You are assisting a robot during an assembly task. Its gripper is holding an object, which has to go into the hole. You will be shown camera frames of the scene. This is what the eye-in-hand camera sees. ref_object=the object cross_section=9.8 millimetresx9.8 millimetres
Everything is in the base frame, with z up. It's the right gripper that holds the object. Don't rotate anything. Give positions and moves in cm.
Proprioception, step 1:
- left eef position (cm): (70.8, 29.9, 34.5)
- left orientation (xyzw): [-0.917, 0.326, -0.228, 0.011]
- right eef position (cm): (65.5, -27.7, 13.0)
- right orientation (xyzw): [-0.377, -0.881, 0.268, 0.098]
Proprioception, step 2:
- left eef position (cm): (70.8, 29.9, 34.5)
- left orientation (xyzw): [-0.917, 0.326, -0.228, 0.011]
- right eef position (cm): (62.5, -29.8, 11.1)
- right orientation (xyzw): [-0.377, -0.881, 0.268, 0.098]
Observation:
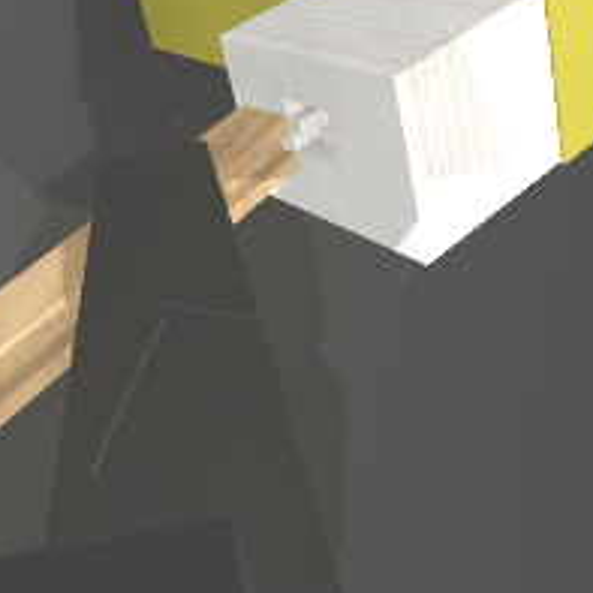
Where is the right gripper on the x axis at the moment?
62.5
